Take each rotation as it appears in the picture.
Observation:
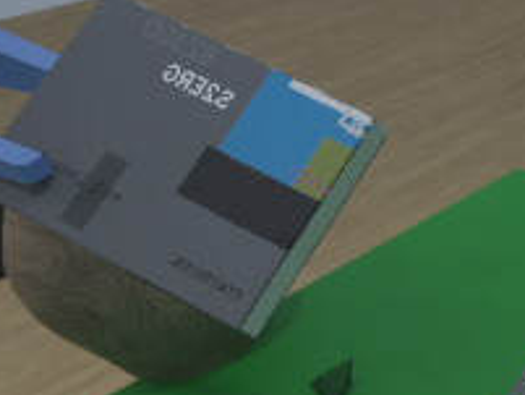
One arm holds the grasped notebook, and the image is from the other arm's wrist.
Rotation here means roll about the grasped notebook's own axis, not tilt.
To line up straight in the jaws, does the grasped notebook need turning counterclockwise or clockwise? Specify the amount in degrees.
clockwise, 28°

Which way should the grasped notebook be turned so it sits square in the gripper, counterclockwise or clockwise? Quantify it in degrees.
clockwise, 28°
